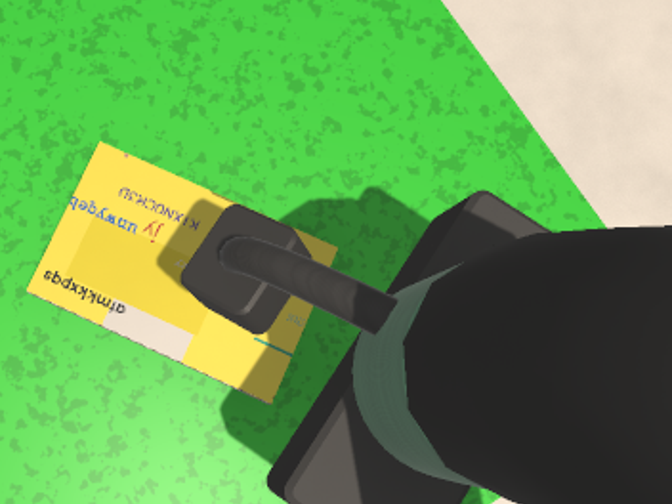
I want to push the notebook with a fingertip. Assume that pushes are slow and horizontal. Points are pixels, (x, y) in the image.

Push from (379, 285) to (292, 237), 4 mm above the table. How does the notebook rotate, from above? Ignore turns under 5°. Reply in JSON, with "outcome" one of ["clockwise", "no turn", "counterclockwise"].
{"outcome": "counterclockwise"}
